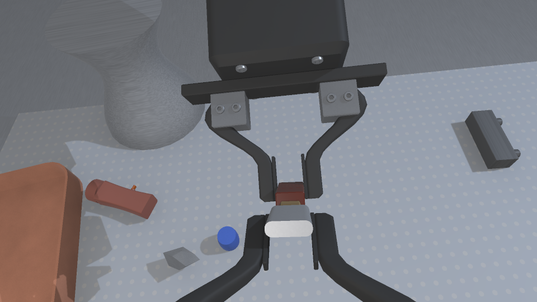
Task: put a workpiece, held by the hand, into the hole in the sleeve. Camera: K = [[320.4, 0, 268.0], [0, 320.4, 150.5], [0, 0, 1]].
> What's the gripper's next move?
It's lined up and straight, so guide it straight in.
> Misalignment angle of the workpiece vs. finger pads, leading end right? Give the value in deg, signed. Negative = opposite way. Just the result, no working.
0
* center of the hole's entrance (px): [290, 206]
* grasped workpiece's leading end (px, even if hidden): [290, 206]
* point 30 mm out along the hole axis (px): [288, 229]
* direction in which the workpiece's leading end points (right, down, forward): [0.09, -0.08, 0.99]
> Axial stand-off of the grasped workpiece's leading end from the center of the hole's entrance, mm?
Can't tell exactly when looking along the axis: probably 0 to 10 mm. A look from the side would help.
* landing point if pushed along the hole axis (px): [290, 206]
